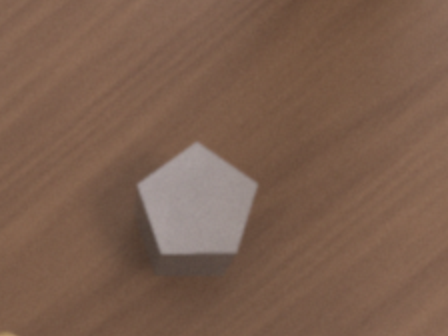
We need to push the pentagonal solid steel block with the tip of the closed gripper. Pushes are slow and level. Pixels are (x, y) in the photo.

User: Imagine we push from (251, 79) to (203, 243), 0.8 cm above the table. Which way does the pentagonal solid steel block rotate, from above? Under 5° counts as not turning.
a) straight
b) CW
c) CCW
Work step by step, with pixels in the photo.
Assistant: In the photo, it goes mostly down.
The center of mass is at (193, 217). Projected to the push's height, it's at (190, 224).
The push's line passes right of the center of mass.
Pushing down, right of the center of mass, turns it clockwise.
Answer: b
